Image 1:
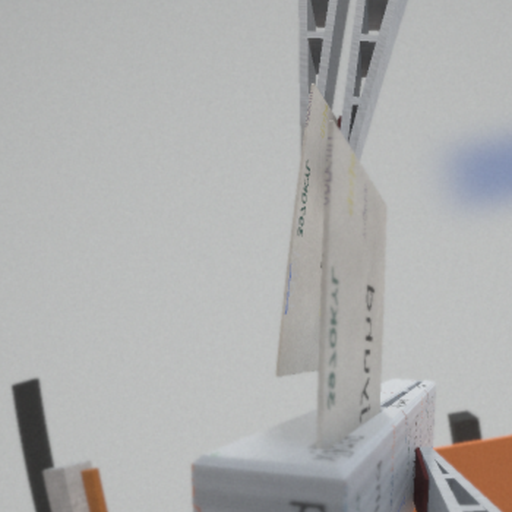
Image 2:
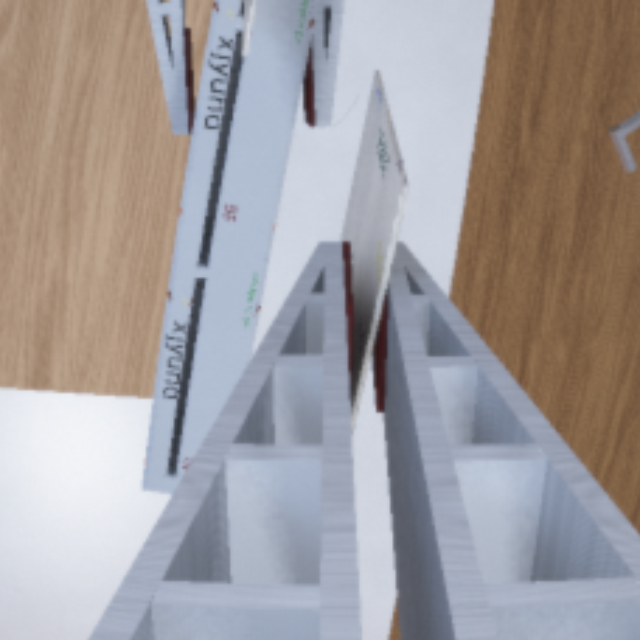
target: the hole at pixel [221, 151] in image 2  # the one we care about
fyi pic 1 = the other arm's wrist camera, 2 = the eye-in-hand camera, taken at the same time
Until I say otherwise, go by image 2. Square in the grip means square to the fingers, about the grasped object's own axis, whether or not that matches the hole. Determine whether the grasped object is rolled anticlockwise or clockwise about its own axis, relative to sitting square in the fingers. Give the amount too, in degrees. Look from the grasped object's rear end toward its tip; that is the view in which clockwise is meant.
10 degrees clockwise

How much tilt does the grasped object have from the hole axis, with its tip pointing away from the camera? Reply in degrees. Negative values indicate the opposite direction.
1

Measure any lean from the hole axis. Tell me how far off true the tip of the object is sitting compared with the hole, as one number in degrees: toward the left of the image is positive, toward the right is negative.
-4°

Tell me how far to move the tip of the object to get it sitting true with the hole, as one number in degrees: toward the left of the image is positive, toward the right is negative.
4°

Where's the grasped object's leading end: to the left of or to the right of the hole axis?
right

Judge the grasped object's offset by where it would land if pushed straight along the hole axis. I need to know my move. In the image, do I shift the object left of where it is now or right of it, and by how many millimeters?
Left of it, 28 mm

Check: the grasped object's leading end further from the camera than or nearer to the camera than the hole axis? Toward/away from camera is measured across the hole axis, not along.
further

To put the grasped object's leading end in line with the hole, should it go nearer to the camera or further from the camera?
nearer
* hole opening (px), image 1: [395, 397]
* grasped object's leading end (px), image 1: [306, 372]
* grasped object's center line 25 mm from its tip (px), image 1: [314, 295]
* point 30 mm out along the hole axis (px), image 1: [399, 300]
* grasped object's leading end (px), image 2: [352, 189]
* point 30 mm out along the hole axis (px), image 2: [217, 193]
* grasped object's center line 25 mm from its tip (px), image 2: [355, 226]
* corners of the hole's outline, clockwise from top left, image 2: [237, 29], [248, 31], [207, 266], [197, 265]
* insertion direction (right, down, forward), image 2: [-0.08, -0.31, 0.95]
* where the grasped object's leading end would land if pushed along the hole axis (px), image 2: [350, 180]
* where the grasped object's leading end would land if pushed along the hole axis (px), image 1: [305, 392]

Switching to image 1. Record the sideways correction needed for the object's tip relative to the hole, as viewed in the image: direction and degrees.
Right, 4°

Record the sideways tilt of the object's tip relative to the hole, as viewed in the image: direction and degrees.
Left, 4°
